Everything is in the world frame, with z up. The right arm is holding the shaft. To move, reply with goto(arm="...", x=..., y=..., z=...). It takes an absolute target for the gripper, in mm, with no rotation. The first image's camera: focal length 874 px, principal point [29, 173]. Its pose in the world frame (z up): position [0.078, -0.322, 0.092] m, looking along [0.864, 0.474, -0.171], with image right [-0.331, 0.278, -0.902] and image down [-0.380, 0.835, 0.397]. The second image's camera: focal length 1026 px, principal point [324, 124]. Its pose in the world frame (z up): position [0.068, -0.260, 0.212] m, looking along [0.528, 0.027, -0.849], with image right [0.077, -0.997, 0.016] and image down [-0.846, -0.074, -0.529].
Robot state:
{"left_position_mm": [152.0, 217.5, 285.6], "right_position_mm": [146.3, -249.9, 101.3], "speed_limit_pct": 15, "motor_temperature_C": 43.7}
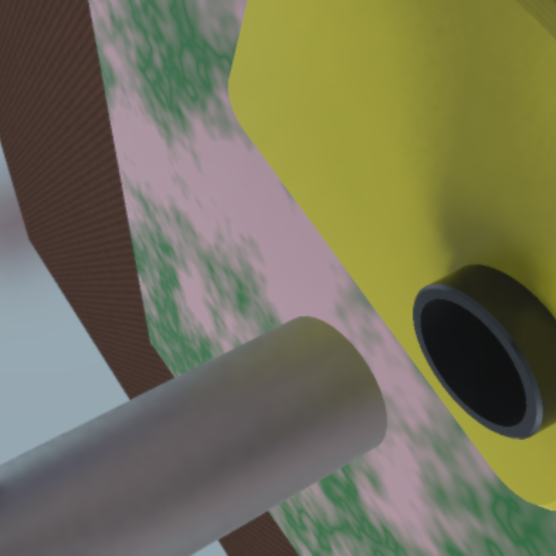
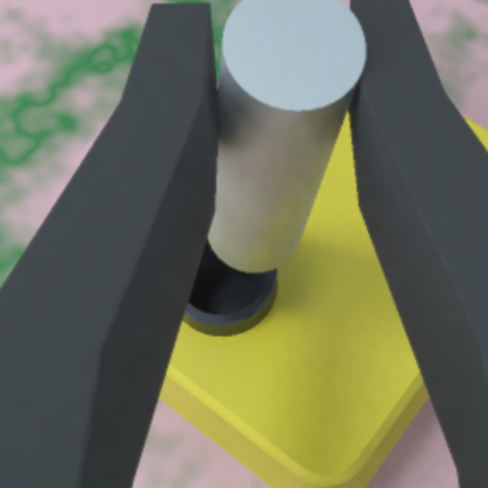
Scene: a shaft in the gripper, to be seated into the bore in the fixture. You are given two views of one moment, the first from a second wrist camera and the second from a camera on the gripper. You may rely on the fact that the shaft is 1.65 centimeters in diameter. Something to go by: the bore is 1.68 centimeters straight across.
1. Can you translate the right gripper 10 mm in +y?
goto(arm="right", x=146.3, y=-239.9, z=101.3)
